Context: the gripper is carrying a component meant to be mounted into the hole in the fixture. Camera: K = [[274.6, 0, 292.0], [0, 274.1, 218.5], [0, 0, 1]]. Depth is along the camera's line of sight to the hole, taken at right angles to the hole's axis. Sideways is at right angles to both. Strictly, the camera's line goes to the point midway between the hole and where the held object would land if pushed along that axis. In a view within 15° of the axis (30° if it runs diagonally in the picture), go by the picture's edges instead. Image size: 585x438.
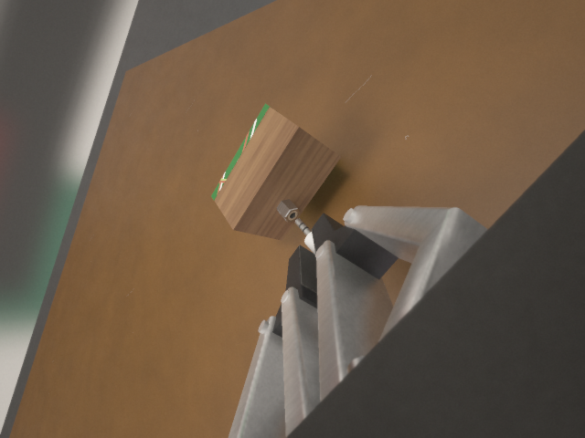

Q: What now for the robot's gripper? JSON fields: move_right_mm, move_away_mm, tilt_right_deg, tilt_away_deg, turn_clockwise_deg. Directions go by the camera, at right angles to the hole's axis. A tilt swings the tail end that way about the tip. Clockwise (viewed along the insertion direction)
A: {"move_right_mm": 0.0, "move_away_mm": -0.1, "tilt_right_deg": 0, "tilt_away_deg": 0, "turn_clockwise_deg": 0}
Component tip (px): (297, 220)
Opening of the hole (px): (292, 215)
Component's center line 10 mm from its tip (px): (308, 232)
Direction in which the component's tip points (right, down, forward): [-0.52, -0.58, 0.62]
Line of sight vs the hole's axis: 51 deg
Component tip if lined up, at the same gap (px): (297, 220)
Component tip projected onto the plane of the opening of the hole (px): (292, 215)
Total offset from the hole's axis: 0.1 mm
